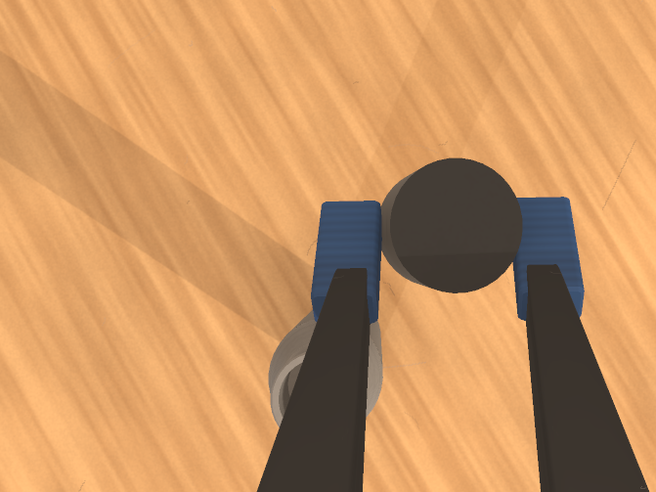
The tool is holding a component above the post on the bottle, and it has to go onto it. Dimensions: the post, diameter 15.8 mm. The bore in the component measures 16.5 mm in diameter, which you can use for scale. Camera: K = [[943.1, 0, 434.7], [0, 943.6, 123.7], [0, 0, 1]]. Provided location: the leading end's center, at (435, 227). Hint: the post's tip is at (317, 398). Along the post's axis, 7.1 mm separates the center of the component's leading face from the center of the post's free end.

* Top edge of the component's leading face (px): (435, 169)
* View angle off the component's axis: 9°
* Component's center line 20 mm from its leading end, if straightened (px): (443, 224)
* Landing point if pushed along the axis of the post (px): (432, 228)
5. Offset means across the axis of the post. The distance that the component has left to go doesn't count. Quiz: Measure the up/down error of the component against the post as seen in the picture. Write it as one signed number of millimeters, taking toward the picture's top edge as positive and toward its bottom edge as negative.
+28.5 mm
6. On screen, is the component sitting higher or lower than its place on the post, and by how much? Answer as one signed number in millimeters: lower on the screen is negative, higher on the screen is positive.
+28.5 mm
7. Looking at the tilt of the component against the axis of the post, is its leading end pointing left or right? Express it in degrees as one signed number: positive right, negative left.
-5
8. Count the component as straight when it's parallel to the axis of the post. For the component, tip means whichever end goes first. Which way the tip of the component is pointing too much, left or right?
It points too much to the left.
